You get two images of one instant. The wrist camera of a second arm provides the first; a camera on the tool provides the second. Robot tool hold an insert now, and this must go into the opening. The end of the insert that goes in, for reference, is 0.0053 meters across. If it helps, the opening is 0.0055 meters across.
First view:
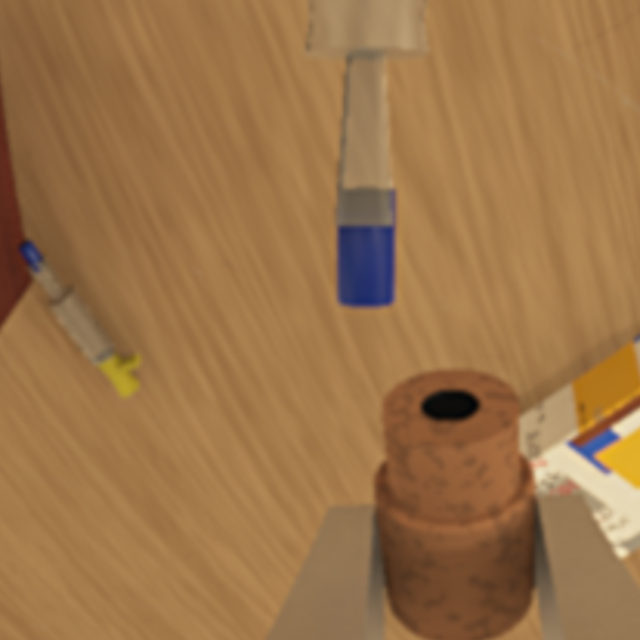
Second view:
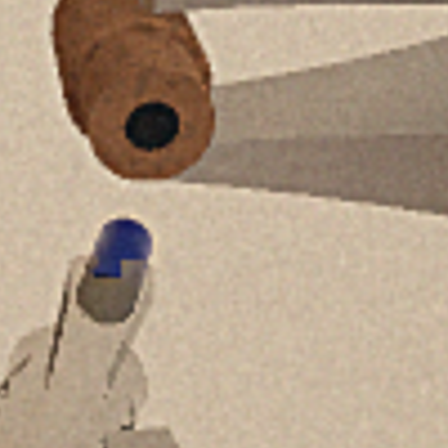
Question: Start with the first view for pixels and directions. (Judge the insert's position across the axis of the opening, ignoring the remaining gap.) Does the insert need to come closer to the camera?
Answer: Yes.
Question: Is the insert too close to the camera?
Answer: No.
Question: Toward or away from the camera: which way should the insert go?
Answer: Toward the camera
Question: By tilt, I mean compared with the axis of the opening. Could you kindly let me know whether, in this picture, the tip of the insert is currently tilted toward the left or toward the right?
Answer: The tip is tilted toward the left.
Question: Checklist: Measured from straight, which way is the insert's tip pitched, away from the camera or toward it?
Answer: The tip is pitched 17° toward the camera.
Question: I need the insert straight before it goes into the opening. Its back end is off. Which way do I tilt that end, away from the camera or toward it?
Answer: Toward the camera.
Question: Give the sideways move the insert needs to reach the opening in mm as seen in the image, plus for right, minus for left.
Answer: +6.9 mm
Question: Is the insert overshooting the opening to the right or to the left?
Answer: left
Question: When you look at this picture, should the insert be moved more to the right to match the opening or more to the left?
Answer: right
